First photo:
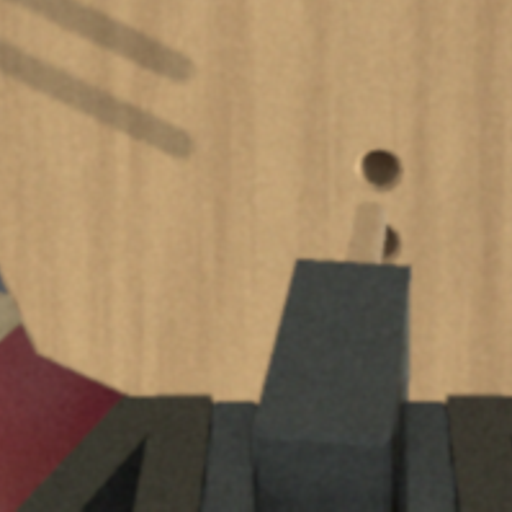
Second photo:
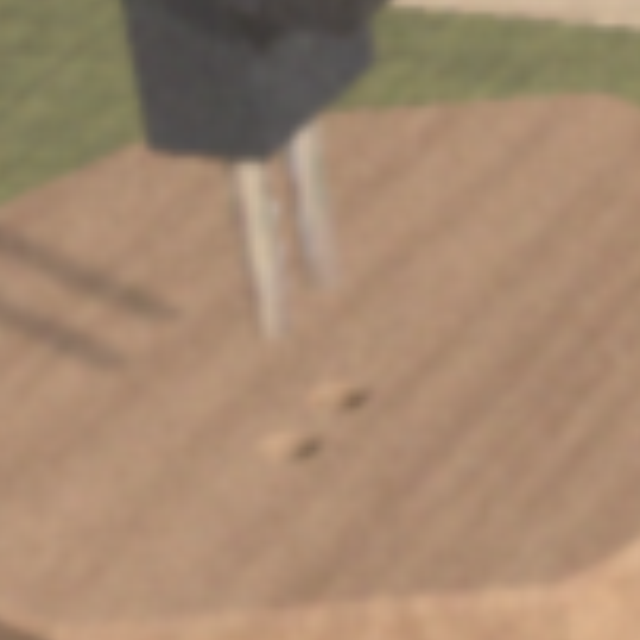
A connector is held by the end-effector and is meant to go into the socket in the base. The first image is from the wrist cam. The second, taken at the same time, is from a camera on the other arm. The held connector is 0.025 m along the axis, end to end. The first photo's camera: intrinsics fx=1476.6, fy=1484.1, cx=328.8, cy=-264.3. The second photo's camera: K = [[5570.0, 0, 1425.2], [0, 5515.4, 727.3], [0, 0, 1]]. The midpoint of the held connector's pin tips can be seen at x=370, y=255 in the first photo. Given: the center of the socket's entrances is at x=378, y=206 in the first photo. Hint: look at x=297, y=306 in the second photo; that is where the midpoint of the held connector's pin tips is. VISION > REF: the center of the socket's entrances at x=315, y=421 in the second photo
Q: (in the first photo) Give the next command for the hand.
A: It's lined up and straight, so slide it straight in.
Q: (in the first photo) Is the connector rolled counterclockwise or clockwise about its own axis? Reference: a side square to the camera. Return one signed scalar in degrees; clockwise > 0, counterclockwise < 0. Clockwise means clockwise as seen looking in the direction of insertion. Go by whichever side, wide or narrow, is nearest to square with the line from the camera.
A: -8
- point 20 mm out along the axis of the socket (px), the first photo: x=345, y=398
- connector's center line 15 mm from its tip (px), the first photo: x=343, y=411
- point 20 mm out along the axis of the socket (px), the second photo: x=251, y=41
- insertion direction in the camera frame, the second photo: [0.04, 0.85, 0.52]
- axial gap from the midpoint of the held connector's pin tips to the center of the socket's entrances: 6.2 mm
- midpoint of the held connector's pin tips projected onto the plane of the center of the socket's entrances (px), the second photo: x=316, y=420
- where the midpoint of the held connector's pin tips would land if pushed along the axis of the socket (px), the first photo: x=378, y=205
